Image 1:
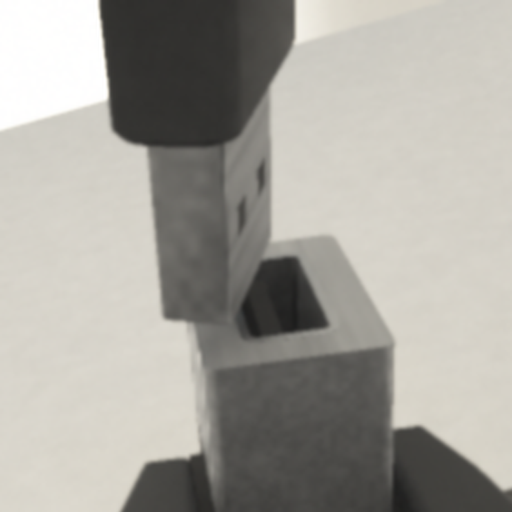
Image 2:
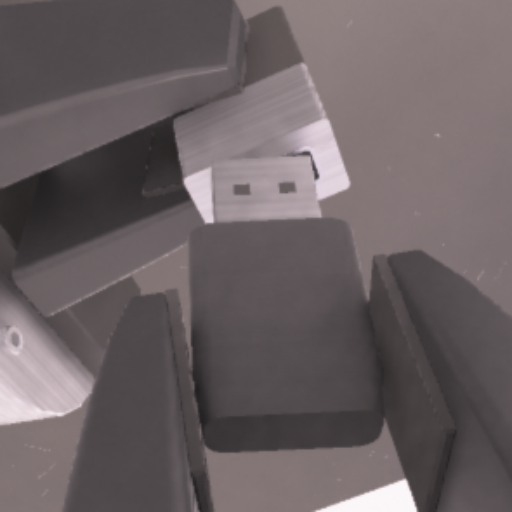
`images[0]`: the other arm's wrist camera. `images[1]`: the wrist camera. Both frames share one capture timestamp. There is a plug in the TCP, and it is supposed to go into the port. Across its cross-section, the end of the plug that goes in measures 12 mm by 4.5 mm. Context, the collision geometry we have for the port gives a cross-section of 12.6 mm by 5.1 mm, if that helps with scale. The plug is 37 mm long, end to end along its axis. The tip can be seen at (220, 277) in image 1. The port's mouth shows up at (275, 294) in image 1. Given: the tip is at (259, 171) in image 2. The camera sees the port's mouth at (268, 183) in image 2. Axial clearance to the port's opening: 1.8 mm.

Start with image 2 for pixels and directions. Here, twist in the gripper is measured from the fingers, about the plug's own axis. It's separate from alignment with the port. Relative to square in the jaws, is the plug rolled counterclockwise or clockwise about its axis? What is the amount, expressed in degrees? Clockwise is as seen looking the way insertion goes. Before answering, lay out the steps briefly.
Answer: Across its tip, its midline runs from (210, 173) to (308, 169)
Square in the fingers, that would run from (210, 176) to (308, 166)
So it's rolled about 4° clockwise
=> Clockwise, 4 degrees
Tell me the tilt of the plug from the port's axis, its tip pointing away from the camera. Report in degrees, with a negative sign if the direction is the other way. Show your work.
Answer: If it were straight, the plug would be seen about 38° from end-on
It's seen about 41° from end-on
Its back end leans 41 - 38 = 3° farther from the camera, so its tip points closer to the camera
=> -3
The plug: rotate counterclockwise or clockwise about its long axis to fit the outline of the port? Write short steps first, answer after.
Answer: Across its tip, its midline runs from (210, 173) to (308, 169)
Matched to the port, that would run from (214, 187) to (307, 155)
So it's rolled about 21° clockwise
=> Counterclockwise
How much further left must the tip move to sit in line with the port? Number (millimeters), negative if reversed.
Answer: -0.6
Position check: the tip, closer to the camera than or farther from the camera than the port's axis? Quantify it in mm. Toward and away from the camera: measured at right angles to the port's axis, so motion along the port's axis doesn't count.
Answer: Closer, 3.6 mm
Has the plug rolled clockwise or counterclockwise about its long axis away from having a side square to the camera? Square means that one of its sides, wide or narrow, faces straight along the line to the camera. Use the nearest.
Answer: Clockwise
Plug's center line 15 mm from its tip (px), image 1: (208, 32)
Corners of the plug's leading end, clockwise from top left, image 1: (209, 234), (272, 237), (231, 328), (161, 322)
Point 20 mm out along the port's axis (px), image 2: (300, 294)
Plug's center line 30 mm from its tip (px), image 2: (285, 370)
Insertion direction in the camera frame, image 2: [-0.12, -0.75, 0.65]
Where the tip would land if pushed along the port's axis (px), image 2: (257, 162)
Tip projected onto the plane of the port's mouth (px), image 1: (222, 303)
